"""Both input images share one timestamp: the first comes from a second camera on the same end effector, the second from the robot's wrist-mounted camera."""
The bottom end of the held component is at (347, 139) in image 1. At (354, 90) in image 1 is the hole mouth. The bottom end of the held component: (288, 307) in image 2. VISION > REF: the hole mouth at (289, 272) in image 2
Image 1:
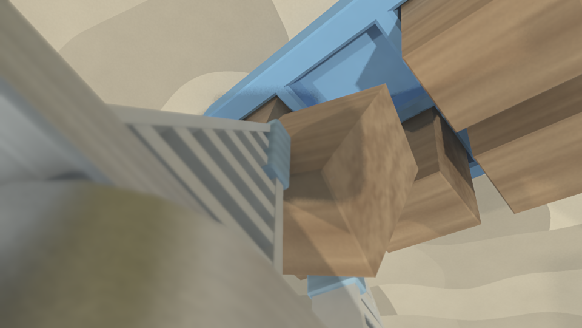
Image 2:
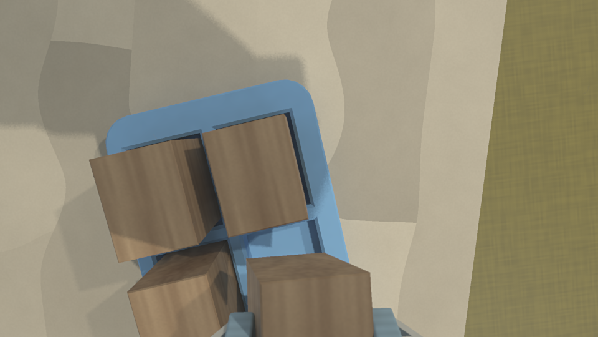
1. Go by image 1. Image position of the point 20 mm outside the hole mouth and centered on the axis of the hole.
(348, 125)

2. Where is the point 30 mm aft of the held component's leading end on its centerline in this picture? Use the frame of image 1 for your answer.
(300, 205)

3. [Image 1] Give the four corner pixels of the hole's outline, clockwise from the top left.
(287, 87), (374, 24), (425, 94), (337, 142)

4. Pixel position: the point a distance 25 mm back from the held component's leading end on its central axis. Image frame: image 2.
(306, 333)

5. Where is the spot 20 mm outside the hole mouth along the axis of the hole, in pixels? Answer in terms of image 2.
(288, 295)

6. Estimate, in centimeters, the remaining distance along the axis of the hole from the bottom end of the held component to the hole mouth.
2.76 cm

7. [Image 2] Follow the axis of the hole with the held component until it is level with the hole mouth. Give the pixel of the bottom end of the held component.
(289, 274)

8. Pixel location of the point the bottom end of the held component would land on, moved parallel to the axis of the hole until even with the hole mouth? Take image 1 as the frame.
(356, 89)

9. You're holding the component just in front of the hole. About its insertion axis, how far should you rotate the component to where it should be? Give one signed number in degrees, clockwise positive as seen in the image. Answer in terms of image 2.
-12°

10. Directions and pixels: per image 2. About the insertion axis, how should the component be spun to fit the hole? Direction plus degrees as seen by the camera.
CCW 12°

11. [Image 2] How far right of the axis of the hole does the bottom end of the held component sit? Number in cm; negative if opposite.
0.01

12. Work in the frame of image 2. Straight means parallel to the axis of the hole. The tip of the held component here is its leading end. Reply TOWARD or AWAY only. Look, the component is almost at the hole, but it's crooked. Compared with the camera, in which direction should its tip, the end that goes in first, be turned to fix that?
TOWARD

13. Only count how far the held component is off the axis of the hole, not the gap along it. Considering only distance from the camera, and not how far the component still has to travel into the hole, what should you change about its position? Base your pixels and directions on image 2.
Move it closer to the camera

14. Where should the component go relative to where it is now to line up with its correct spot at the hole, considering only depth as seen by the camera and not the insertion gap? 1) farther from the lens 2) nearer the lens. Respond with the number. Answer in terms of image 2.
2

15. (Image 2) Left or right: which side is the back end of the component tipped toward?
Right

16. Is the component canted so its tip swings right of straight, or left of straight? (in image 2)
Left
